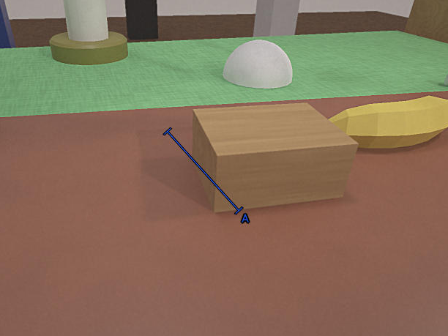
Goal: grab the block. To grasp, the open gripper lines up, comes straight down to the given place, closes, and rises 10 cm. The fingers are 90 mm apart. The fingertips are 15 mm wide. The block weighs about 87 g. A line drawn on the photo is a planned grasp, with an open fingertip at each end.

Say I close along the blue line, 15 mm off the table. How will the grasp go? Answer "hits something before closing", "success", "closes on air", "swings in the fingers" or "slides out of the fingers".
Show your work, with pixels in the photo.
Open fingertips: (167, 131) and (238, 210)
Way in: clear.
The fingers overlap it by 19 mm from their tips.
They meet a corner or a slope.
That's too steep for friction to hold.
Answer: slides out of the fingers
